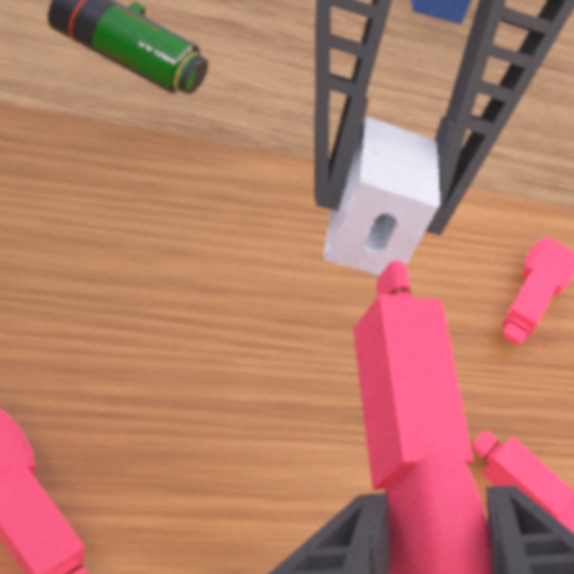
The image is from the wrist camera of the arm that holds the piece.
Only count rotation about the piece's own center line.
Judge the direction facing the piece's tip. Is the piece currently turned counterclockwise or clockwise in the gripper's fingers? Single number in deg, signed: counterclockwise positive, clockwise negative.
28

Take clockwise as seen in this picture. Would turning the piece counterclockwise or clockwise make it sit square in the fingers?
counterclockwise

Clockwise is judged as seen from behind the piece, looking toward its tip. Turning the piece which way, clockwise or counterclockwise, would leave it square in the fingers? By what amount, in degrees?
counterclockwise, 28°

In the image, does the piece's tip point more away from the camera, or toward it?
away
